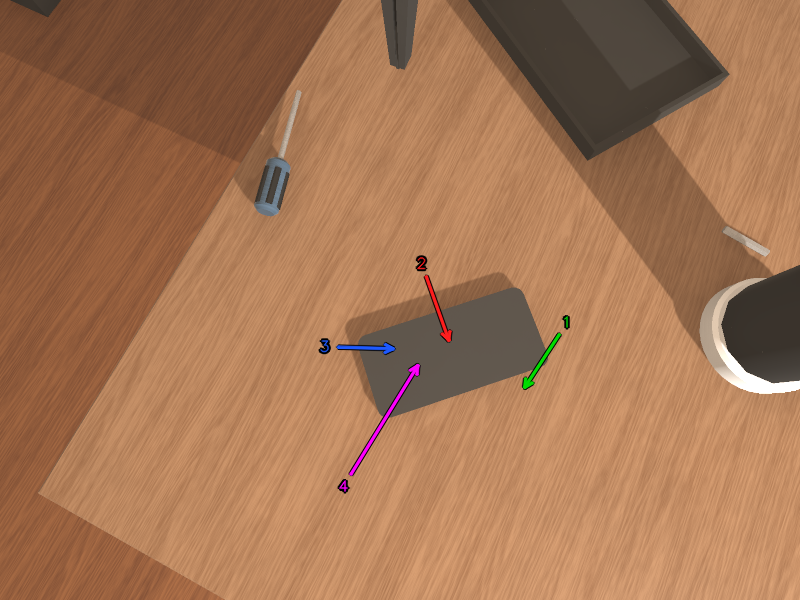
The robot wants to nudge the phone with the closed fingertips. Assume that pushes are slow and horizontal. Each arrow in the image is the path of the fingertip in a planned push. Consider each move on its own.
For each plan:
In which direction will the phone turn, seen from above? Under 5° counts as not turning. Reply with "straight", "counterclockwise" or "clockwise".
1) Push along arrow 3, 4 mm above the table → straight
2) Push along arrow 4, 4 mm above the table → clockwise
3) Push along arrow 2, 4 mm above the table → straight
